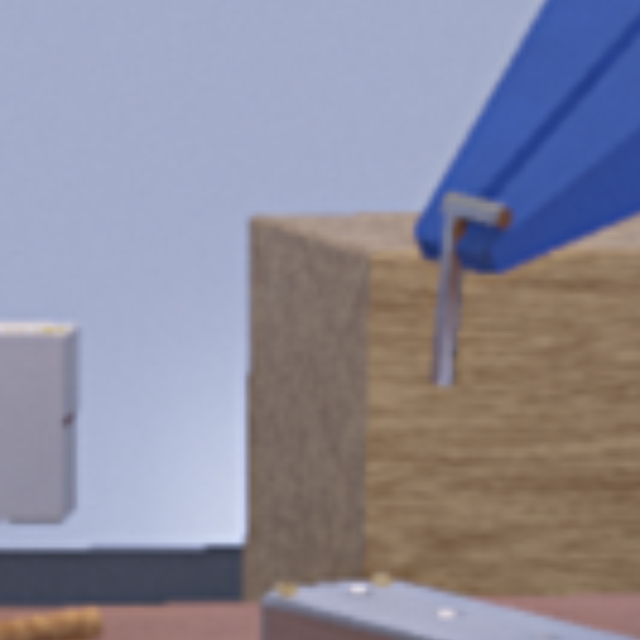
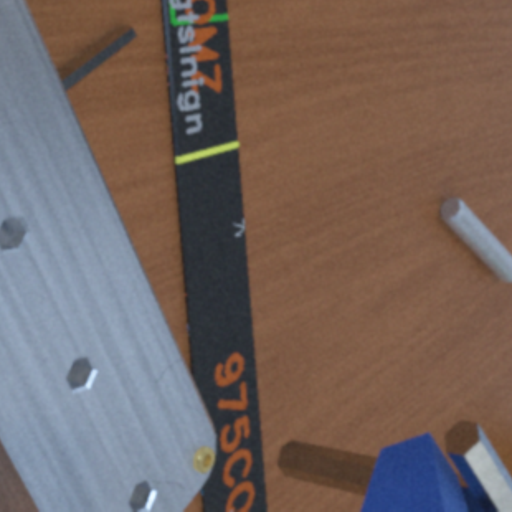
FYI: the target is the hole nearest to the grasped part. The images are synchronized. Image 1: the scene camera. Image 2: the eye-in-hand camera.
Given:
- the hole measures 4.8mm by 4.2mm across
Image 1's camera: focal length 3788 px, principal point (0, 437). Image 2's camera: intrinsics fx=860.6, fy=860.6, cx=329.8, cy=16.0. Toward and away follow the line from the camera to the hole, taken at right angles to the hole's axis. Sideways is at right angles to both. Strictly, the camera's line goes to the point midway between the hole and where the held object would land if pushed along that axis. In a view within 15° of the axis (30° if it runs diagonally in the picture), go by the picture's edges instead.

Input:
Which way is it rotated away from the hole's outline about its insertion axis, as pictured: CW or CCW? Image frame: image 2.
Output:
CCW
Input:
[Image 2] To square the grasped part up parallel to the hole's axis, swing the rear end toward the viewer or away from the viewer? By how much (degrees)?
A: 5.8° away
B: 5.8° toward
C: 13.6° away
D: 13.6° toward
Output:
A
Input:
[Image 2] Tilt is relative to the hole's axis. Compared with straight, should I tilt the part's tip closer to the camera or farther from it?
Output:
Closer to the camera.
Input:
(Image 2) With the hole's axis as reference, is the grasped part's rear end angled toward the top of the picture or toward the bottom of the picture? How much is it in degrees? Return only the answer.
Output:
Up, 4.6°
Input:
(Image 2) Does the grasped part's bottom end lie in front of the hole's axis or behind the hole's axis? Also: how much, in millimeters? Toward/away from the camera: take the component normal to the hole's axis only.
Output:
Behind, 3 mm
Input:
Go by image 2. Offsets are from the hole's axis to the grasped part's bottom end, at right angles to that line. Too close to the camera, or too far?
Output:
Too far.
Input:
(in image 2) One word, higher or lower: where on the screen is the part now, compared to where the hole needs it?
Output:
lower
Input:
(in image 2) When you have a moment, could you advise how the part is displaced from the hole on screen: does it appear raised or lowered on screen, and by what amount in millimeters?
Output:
Lowered, 1 mm
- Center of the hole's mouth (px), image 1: (448, 614)
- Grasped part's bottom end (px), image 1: (441, 384)
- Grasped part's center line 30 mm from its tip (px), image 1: (457, 212)
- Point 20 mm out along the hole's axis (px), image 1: (451, 499)
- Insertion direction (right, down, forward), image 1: [-0.01, 0.99, 0.13]
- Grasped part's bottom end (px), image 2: (287, 457)
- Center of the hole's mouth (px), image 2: (81, 374)
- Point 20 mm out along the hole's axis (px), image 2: (170, 404)
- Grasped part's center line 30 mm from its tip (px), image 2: (496, 504)
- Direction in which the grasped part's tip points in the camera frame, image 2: [-0.76, 0.16, 0.63]
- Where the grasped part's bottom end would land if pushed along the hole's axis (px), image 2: (90, 388)
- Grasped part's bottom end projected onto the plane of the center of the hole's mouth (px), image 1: (436, 611)
